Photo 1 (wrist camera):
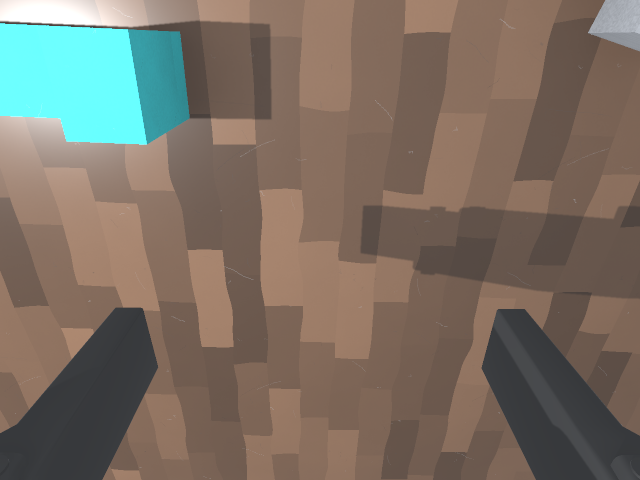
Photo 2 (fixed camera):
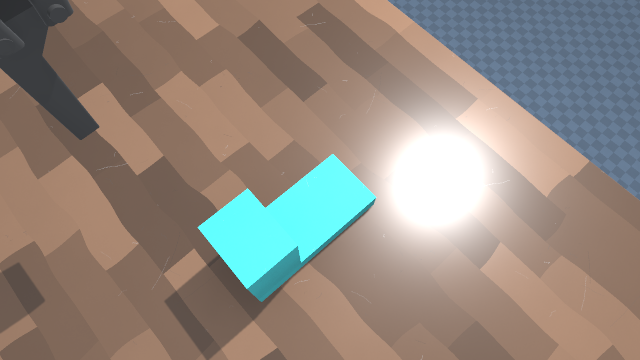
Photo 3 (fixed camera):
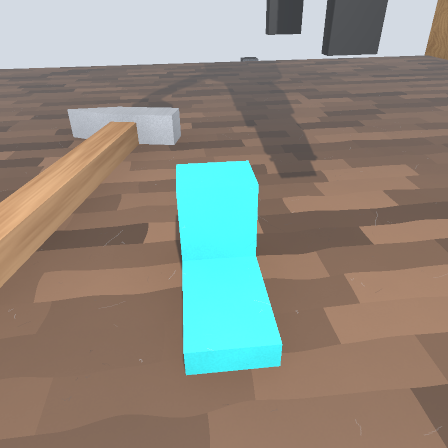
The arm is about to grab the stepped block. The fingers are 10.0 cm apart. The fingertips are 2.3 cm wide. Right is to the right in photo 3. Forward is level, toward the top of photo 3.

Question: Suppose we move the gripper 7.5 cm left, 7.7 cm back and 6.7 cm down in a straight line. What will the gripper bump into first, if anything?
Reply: Nothing
